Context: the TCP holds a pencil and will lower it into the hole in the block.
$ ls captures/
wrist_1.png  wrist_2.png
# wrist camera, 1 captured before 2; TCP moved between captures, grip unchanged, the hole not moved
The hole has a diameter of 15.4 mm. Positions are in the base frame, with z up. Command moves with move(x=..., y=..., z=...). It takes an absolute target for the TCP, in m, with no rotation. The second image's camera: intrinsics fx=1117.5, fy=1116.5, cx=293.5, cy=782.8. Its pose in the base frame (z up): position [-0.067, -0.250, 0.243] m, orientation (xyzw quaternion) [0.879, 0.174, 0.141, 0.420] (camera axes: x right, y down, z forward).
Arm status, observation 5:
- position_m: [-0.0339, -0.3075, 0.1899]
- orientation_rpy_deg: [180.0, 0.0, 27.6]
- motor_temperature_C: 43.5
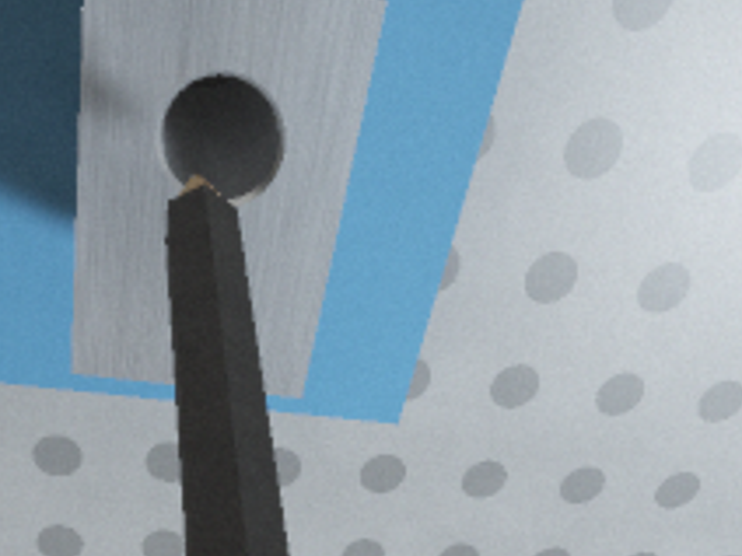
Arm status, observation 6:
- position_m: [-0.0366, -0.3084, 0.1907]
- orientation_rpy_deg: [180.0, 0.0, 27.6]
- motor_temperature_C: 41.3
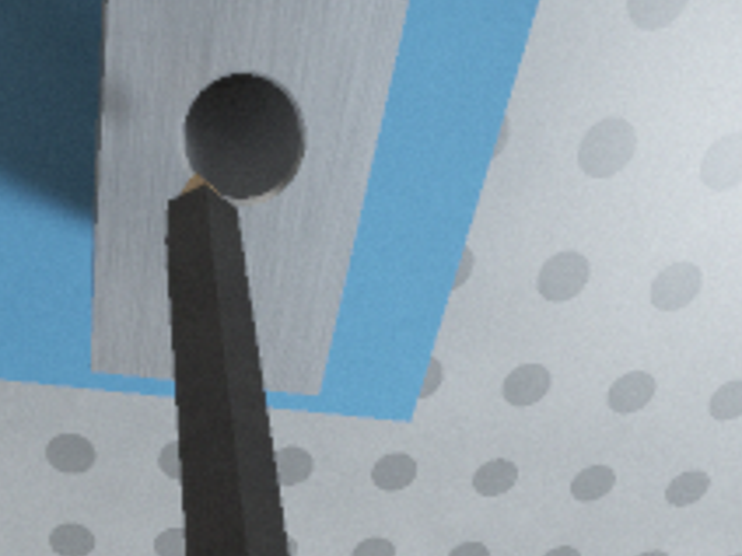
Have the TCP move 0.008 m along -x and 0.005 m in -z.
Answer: move(x=-0.0446, y=-0.3084, z=0.1857)
